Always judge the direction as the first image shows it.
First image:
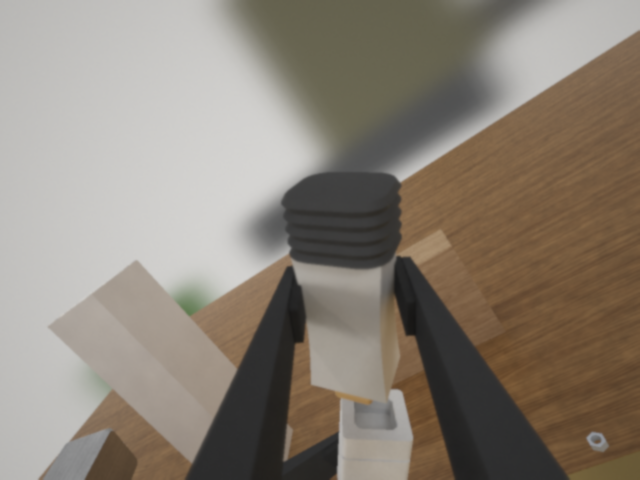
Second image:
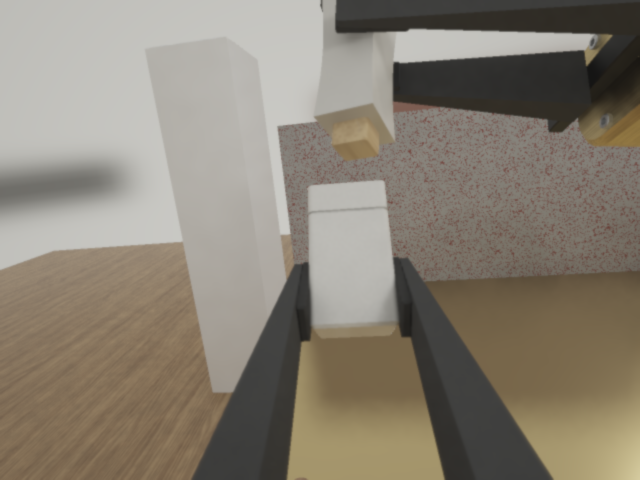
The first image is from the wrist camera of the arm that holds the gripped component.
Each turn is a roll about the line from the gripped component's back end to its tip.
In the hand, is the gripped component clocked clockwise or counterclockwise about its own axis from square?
clockwise

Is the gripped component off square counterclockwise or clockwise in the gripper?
clockwise
